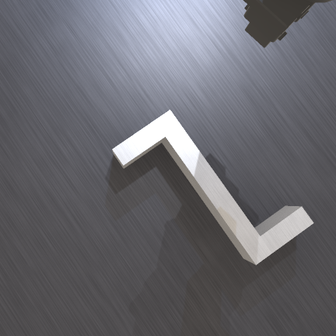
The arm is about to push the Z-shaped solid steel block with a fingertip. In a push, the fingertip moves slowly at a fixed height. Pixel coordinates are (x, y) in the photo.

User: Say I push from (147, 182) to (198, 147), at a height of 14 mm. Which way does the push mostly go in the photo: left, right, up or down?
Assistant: right

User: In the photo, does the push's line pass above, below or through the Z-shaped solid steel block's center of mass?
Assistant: Above it

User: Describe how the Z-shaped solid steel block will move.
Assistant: It slides, and turns clockwise by about 20° (seen from above).
